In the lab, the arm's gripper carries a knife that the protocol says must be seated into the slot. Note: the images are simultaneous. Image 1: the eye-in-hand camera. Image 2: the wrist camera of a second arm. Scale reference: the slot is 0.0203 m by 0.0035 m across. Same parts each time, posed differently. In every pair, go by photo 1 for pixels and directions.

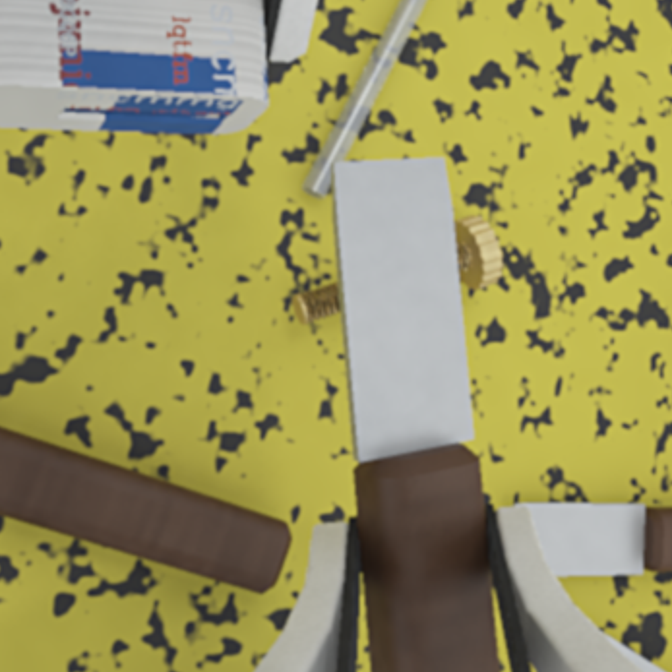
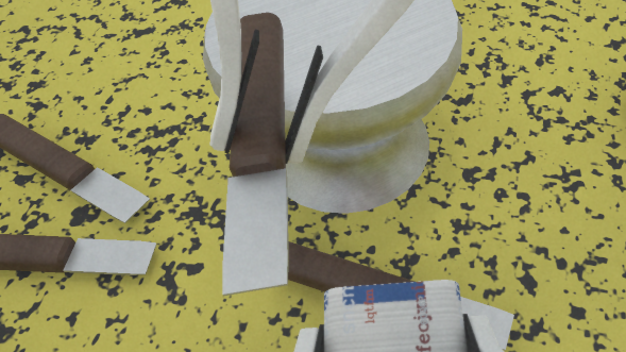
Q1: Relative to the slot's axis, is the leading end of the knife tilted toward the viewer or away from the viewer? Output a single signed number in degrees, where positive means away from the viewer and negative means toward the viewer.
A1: -8
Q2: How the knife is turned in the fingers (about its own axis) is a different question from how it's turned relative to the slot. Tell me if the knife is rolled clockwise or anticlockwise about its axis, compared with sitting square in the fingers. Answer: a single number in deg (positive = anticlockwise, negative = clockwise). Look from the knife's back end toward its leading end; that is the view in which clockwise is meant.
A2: -28
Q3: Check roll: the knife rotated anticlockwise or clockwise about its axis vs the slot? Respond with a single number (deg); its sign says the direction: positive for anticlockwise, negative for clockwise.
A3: -4
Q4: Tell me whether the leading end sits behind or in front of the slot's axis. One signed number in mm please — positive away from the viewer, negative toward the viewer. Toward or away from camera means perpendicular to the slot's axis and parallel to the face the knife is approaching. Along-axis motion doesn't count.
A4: 10.7
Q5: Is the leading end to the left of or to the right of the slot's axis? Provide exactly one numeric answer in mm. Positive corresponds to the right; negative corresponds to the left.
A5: 32.5
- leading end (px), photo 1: [388, 160]

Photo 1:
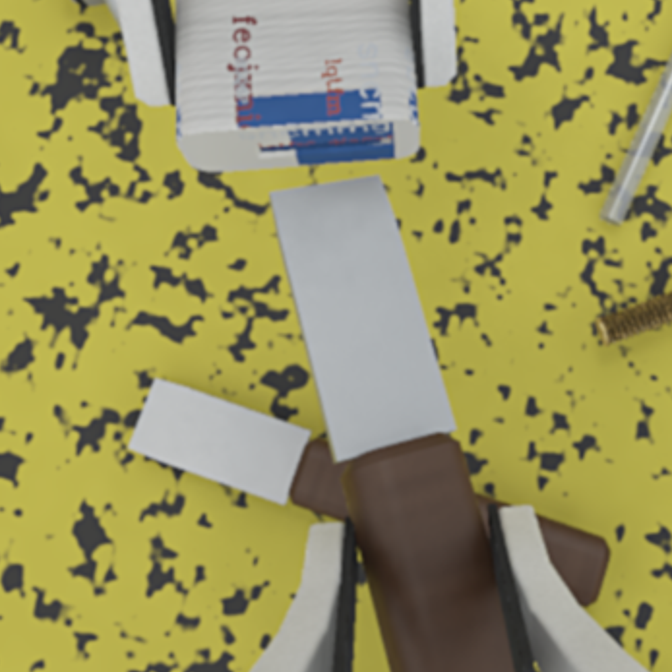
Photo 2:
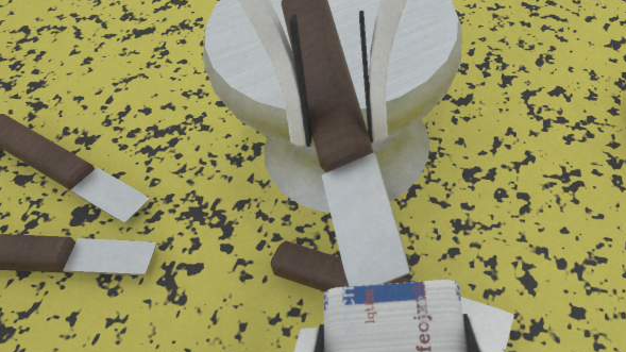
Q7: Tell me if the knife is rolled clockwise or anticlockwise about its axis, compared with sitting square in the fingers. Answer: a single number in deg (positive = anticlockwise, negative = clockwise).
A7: -19
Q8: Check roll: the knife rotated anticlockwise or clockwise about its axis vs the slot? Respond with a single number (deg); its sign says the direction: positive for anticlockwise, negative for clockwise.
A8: -19
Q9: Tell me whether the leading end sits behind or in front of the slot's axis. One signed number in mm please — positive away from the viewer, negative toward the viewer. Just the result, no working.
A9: 2.5
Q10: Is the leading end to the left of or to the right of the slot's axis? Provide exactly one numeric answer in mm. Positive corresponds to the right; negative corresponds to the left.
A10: -0.4
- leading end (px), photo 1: [325, 184]

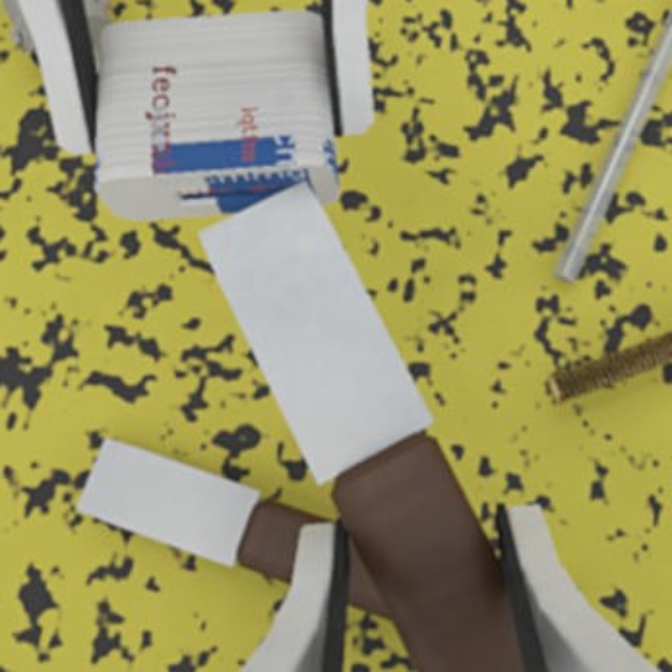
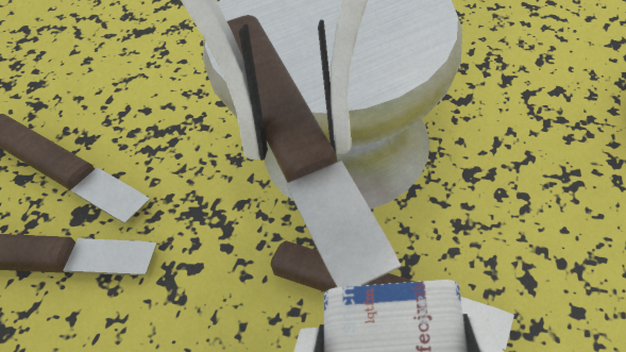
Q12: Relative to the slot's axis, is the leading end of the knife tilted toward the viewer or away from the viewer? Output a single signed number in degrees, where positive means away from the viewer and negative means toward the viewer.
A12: -3
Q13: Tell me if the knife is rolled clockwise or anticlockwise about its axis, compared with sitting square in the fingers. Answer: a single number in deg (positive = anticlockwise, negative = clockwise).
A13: -1
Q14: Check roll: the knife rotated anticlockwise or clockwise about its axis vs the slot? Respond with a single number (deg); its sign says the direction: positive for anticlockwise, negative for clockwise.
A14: 0
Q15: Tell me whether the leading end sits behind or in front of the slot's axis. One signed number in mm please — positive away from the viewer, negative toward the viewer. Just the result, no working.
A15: -4.6
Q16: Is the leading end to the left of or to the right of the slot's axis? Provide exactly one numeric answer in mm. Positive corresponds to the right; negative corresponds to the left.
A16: 1.1
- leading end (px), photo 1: [252, 207]

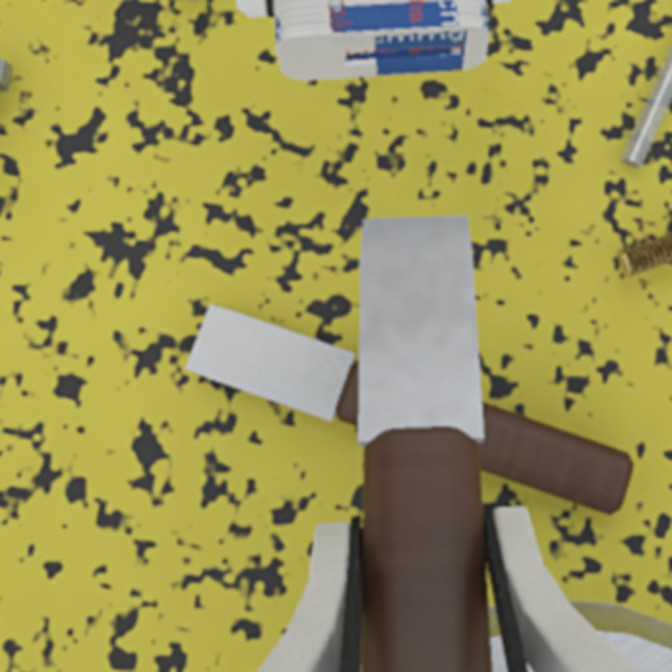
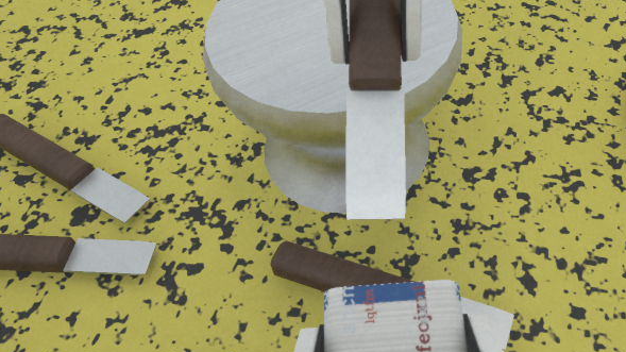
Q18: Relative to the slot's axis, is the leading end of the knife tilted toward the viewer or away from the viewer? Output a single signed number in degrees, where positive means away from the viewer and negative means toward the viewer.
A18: 20
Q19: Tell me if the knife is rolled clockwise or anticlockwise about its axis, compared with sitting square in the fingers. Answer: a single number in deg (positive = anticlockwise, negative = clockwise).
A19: 0
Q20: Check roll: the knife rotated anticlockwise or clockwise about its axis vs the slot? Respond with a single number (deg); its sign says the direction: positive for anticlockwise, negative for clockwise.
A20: 1
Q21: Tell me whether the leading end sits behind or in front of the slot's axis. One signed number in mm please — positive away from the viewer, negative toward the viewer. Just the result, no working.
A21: 6.2
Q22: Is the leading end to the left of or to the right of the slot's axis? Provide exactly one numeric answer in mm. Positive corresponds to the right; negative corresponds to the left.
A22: -0.2
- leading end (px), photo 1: [415, 218]

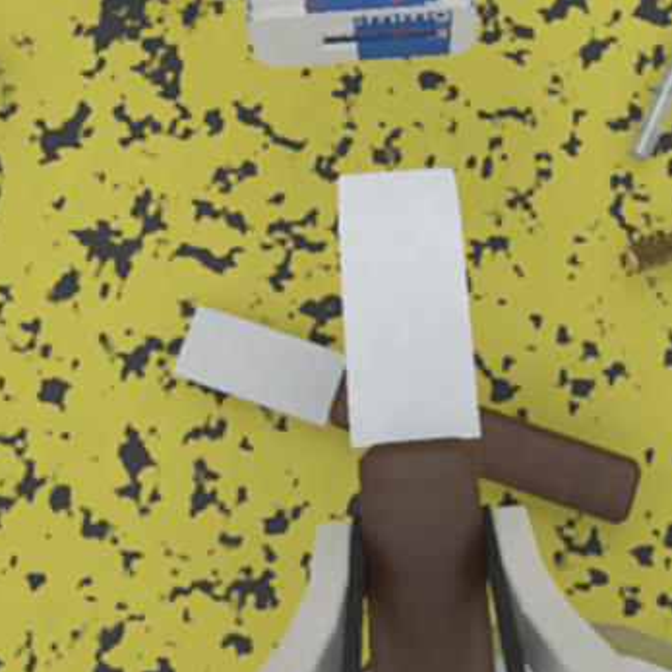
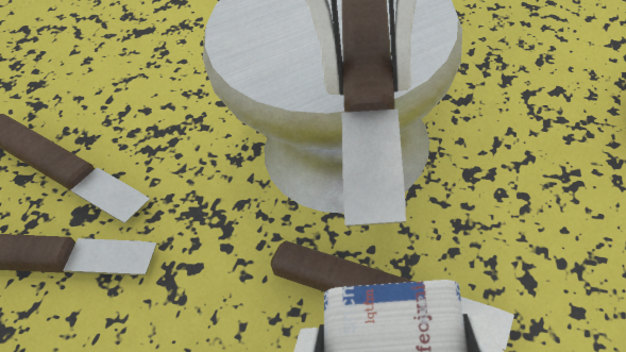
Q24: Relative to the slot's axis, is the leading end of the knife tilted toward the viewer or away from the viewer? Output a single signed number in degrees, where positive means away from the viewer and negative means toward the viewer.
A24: 0
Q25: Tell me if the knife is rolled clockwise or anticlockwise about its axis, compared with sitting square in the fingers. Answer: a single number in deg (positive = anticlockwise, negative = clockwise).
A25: 0
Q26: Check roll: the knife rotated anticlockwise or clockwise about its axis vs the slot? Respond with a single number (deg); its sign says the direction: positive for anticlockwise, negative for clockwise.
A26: 0
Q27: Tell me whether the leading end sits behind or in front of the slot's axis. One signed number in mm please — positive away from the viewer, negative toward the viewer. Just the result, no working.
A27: 0.0
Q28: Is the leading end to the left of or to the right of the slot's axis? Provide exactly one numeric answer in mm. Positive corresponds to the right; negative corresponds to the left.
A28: 0.0
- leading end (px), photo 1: [395, 172]
